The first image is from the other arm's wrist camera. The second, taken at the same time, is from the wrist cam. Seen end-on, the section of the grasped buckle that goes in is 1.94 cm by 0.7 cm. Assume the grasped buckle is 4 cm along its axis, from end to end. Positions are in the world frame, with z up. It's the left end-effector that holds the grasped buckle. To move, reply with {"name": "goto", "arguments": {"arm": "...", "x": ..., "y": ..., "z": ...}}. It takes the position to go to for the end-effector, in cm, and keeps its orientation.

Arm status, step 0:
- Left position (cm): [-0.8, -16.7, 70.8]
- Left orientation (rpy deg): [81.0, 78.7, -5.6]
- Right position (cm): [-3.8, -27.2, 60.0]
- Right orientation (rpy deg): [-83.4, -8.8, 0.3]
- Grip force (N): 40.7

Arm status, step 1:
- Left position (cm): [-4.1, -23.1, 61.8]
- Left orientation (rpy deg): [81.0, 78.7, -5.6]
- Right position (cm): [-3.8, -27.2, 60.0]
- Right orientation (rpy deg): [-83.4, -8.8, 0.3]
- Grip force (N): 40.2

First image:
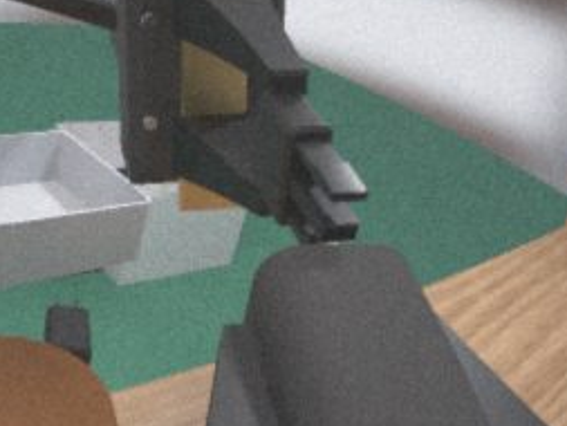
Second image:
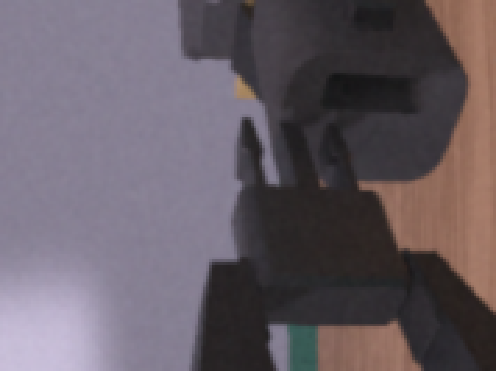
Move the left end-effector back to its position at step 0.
{"name": "goto", "arguments": {"arm": "left", "x": -0.8, "y": -16.7, "z": 70.8}}
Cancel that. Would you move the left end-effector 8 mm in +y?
{"name": "goto", "arguments": {"arm": "left", "x": -4.1, "y": -22.3, "z": 61.8}}
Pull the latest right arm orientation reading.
[-83.4, -8.8, 0.3]
